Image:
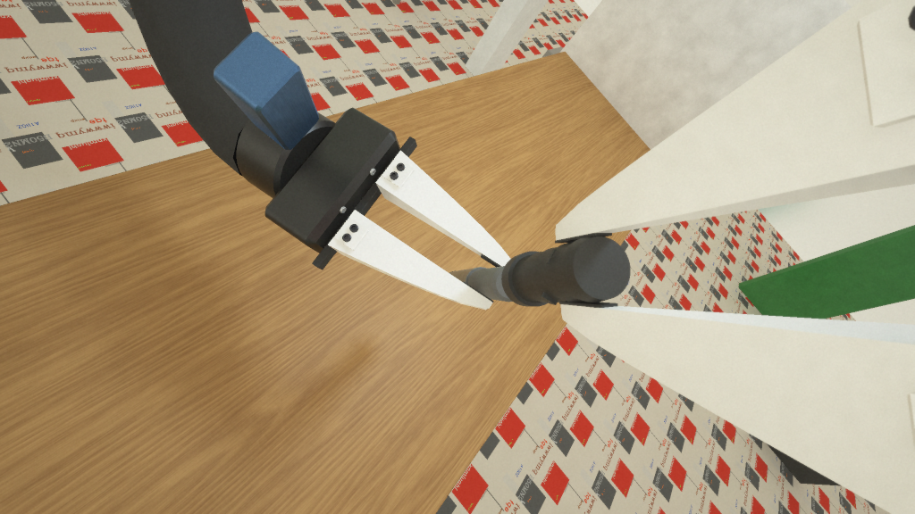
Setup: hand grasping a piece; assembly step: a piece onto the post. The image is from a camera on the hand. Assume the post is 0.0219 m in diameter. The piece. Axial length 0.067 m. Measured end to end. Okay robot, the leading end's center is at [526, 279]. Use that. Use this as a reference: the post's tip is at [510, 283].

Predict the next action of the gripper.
Swing the piece's tail end 3° toward the bottom of the picture, pivoting on its leading end. Shift the piece 2.0 mm toward the bottom of the picture and 0.5 mm away from the viewer. Then slide it straight on.
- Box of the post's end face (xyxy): [496, 268, 524, 298]
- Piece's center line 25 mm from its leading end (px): [547, 276]
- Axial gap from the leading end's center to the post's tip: 25.7 mm
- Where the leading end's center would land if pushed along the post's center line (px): [509, 280]
